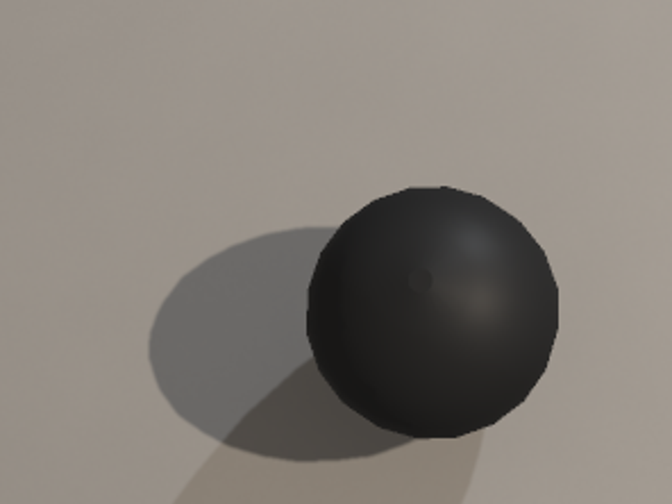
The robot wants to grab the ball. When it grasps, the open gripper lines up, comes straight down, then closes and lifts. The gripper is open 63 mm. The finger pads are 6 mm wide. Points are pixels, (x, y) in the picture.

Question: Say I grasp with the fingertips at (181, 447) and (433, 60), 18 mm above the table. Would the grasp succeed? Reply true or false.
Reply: false
